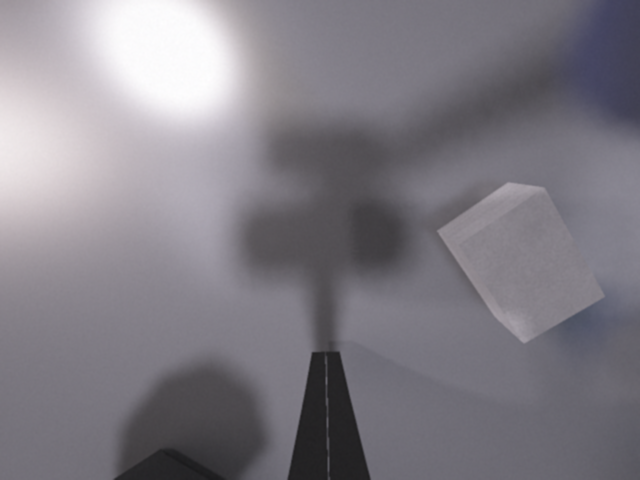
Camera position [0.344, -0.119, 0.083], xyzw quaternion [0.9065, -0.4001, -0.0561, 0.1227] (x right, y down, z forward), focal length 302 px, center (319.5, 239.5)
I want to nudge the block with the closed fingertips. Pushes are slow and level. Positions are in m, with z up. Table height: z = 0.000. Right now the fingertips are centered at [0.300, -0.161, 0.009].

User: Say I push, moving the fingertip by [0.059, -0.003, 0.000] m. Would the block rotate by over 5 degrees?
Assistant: Yes.
